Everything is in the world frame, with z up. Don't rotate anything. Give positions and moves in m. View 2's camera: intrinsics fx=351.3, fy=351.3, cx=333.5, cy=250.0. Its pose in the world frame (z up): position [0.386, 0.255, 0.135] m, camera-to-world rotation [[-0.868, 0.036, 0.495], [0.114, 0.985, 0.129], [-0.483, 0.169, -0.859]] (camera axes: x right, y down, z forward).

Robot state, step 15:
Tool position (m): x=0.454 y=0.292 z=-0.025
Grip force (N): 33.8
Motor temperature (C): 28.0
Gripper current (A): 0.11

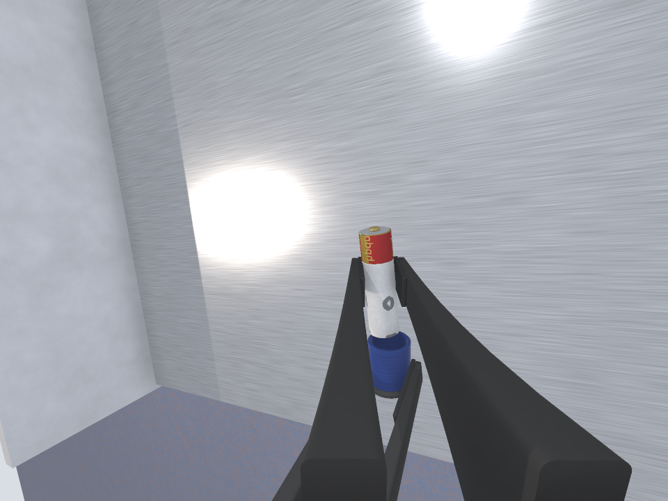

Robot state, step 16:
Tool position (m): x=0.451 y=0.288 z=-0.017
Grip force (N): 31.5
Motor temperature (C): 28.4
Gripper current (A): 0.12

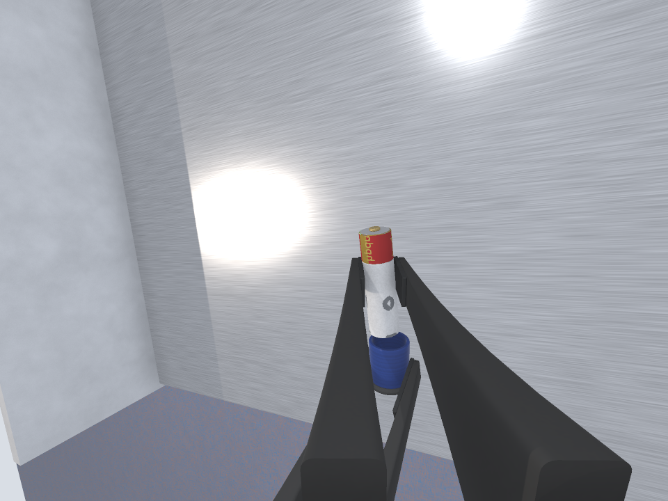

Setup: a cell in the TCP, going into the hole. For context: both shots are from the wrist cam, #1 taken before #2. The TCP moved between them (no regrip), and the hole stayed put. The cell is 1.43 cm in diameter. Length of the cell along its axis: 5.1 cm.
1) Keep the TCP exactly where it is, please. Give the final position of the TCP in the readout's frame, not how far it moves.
x=0.451 y=0.288 z=-0.017
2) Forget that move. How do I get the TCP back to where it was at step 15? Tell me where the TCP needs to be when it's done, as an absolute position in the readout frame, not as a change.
x=0.454 y=0.292 z=-0.025
